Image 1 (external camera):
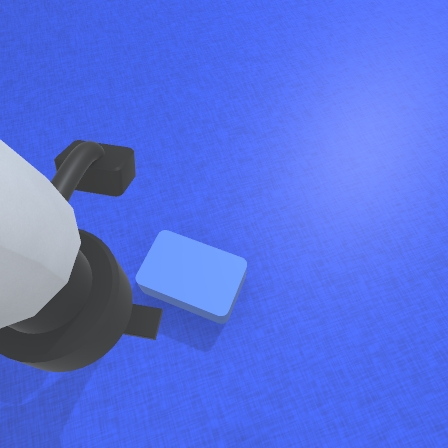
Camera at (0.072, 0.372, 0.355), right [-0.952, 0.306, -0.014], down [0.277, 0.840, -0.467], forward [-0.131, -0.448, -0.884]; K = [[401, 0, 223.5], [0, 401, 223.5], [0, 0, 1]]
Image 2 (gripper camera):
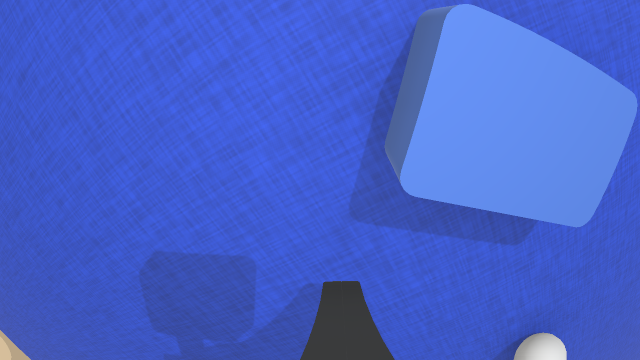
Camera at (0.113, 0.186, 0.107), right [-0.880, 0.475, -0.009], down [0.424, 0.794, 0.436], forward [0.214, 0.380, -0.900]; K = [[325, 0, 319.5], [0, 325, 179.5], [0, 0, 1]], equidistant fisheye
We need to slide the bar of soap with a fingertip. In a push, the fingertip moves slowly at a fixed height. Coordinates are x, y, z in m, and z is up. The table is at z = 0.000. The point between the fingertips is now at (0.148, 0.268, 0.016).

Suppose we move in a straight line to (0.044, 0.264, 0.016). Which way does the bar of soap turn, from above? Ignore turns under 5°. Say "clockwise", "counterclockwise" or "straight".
counterclockwise

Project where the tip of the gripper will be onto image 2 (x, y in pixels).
(578, 162)

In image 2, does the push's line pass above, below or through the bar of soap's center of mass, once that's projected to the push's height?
Below it

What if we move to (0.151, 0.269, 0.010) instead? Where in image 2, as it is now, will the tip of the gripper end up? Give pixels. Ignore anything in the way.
(337, 279)

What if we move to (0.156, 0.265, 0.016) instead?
(319, 287)

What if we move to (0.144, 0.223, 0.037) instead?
(283, 226)

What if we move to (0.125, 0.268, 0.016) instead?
(398, 262)
